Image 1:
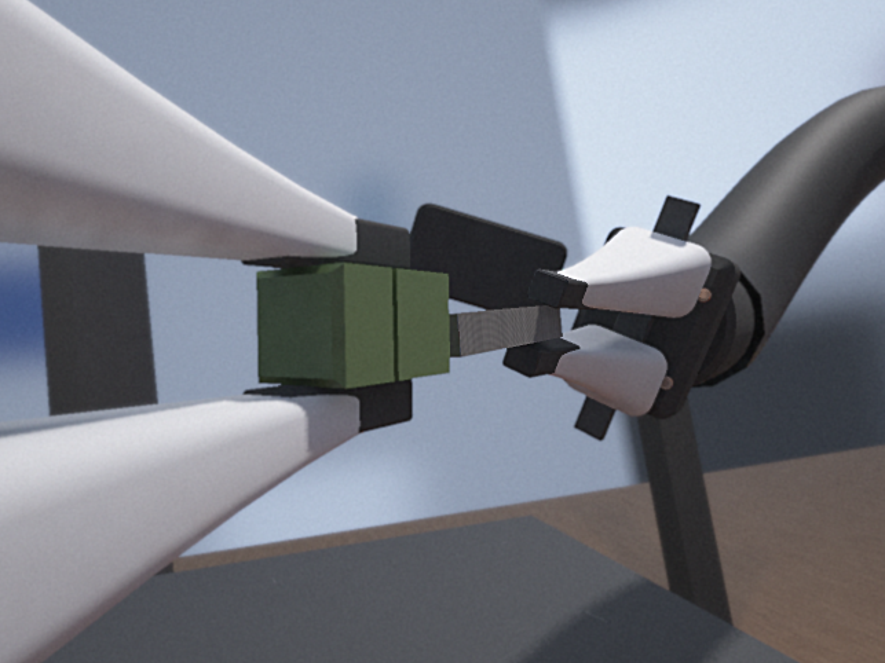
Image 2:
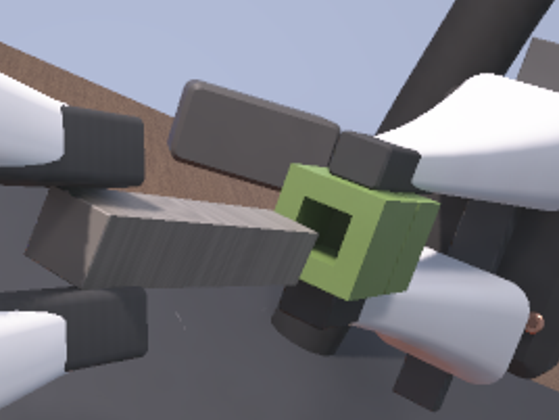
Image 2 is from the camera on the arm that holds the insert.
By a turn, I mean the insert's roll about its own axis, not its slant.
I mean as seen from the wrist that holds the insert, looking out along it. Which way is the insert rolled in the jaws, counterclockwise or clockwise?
clockwise
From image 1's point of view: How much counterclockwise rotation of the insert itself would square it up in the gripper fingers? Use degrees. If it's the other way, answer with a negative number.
-25.8
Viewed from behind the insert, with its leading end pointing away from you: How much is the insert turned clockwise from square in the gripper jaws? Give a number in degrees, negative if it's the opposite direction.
25.8
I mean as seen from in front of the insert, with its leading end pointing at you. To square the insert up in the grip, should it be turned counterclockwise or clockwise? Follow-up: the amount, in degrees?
clockwise, 25.8 deg
